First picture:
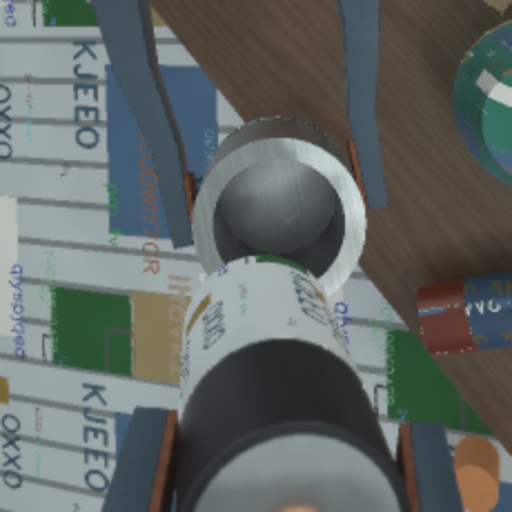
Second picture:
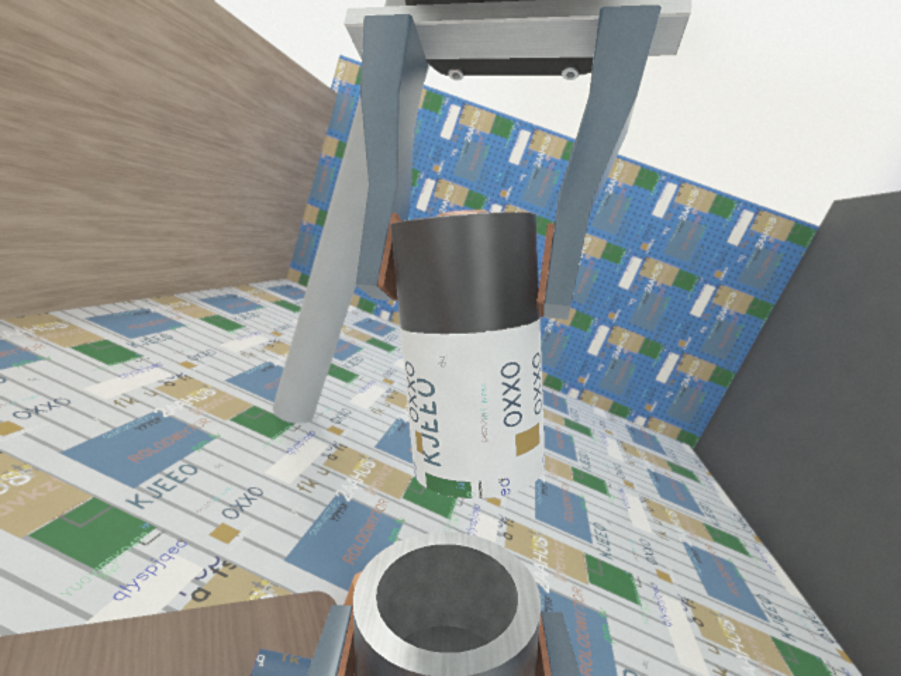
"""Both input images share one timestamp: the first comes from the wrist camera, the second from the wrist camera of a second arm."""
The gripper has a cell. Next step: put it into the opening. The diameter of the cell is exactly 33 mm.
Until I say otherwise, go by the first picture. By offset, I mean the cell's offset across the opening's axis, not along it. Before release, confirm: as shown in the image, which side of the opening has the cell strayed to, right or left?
Left
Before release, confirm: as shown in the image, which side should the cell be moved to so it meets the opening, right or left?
Right
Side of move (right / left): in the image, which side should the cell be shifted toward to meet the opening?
Right
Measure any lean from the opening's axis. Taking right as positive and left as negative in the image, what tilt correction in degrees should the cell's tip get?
6°
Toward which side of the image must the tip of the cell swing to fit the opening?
Right
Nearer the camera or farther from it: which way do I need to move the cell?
Nearer the camera.
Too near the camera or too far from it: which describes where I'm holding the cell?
Too far from it.
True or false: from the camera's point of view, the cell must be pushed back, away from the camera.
False
